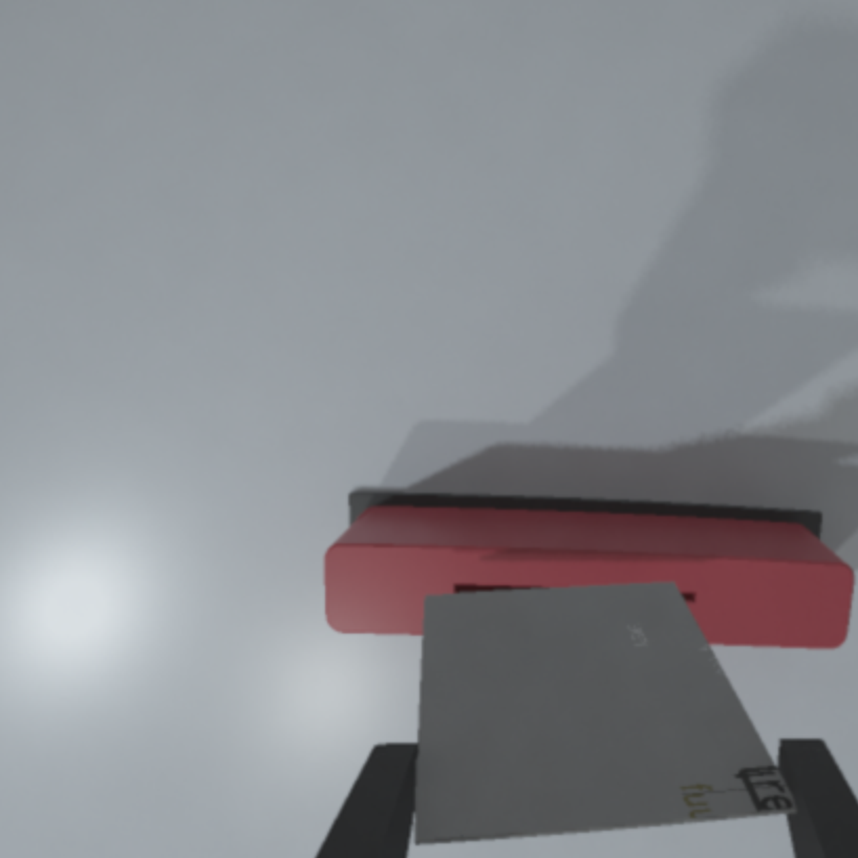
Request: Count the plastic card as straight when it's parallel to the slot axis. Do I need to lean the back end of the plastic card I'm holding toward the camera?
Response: Yes.

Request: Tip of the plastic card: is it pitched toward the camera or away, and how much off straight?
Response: Toward, 7.1°

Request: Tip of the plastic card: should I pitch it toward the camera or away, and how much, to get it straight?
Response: Away, 7.1°

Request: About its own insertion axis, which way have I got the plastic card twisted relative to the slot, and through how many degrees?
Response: Counterclockwise, through 3.4 degrees.

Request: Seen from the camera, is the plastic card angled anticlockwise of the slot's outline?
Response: Yes

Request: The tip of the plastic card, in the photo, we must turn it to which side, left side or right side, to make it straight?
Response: right

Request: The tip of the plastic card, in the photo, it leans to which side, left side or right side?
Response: left

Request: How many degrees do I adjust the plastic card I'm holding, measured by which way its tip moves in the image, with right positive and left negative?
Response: 5.5°

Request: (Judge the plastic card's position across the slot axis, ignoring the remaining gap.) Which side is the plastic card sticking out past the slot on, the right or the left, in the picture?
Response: left

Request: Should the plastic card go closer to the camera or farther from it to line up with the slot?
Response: Farther
